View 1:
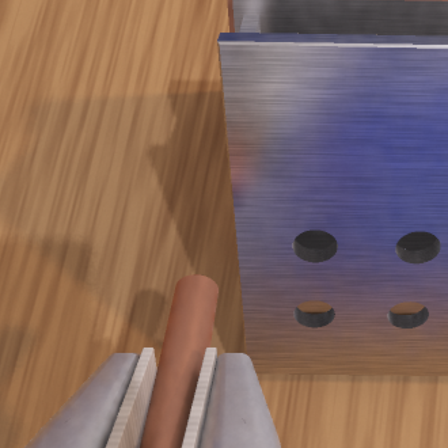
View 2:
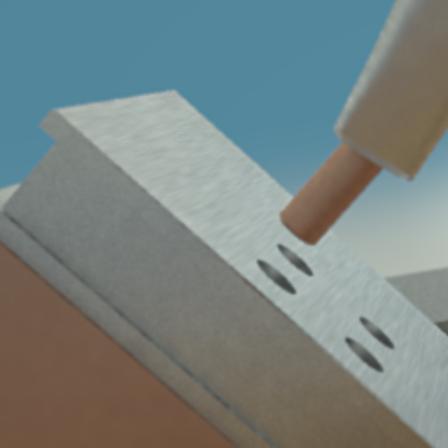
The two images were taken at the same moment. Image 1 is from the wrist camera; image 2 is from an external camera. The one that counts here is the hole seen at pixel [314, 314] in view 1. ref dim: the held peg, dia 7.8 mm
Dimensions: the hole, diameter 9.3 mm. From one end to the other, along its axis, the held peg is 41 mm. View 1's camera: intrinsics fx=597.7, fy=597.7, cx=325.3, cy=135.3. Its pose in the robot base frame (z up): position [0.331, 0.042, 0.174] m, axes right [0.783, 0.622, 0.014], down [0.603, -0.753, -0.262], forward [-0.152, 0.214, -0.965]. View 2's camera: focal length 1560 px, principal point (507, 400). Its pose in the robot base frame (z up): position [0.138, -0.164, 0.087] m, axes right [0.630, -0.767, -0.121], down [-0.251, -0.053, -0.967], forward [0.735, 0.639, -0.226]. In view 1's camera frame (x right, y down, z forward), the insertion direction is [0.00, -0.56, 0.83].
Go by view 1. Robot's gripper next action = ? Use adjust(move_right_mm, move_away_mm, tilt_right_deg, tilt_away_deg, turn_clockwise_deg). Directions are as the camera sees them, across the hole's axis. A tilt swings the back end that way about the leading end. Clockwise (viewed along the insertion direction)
adjust(24.1, 20.6, -2, 0, 0)
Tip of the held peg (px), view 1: (197, 286)
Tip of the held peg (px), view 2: (295, 232)
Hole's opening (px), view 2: (364, 354)
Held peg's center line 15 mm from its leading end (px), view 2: (355, 164)
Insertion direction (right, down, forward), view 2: [-0.68, 0.71, 0.19]
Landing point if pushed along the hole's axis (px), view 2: (245, 288)
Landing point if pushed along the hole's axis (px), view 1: (208, 237)

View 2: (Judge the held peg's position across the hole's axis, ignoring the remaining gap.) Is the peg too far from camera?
No

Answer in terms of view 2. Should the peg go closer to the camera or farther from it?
Farther
